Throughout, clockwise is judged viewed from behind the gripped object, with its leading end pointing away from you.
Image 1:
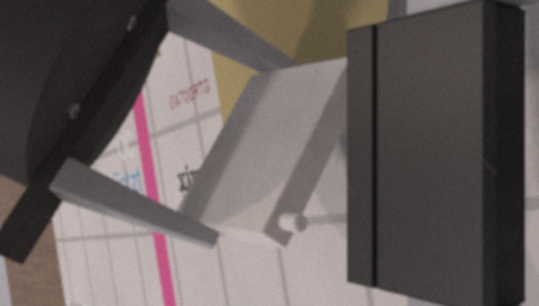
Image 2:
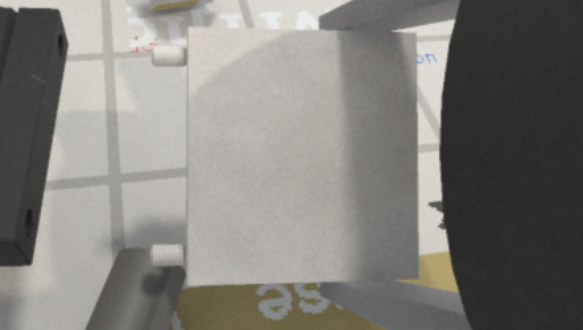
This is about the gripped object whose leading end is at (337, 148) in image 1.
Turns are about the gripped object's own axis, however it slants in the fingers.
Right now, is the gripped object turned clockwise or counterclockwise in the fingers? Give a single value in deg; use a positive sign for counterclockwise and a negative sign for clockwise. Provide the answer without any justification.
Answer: 0
